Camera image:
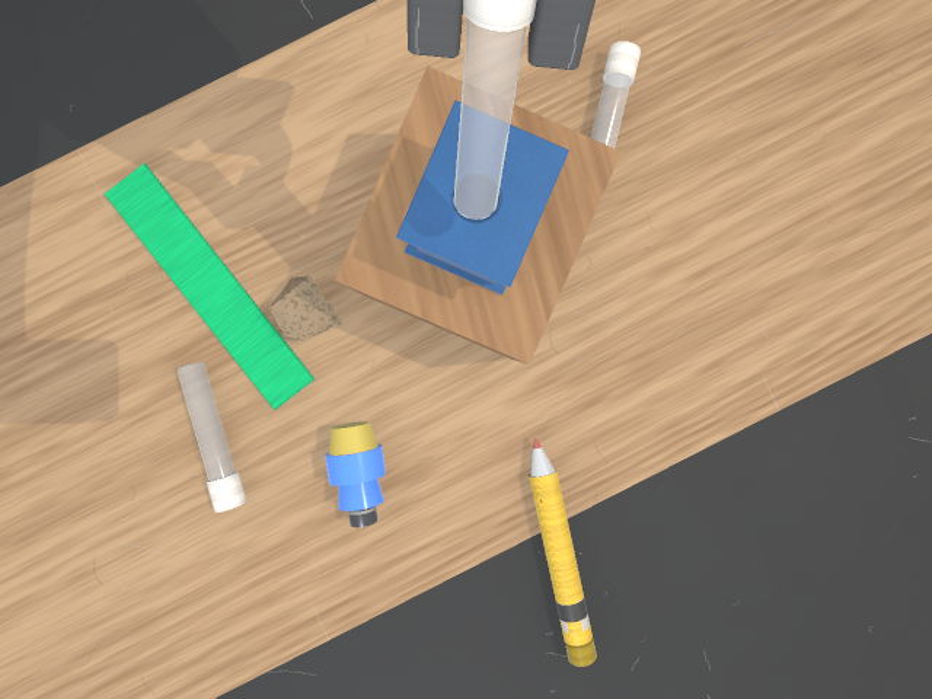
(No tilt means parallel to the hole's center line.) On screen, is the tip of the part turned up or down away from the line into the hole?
down

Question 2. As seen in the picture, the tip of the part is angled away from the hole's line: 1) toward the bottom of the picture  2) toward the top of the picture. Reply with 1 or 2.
1

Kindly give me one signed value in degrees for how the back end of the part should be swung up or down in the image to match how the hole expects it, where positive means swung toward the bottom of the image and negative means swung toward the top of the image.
+32°

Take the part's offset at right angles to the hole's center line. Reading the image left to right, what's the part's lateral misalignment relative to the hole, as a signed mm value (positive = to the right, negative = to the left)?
-1 mm

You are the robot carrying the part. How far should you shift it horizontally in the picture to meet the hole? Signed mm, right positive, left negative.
+1 mm

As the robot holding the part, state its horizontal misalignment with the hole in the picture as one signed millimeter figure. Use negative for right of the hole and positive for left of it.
+1 mm

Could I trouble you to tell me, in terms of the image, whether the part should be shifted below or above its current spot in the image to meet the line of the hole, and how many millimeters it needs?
Above, 6 mm

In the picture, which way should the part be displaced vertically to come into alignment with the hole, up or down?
Up

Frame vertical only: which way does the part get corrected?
Toward the top

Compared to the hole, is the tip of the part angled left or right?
Left.

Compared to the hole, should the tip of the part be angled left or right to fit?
Right.

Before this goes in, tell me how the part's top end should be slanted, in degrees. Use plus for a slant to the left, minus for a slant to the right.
+3°
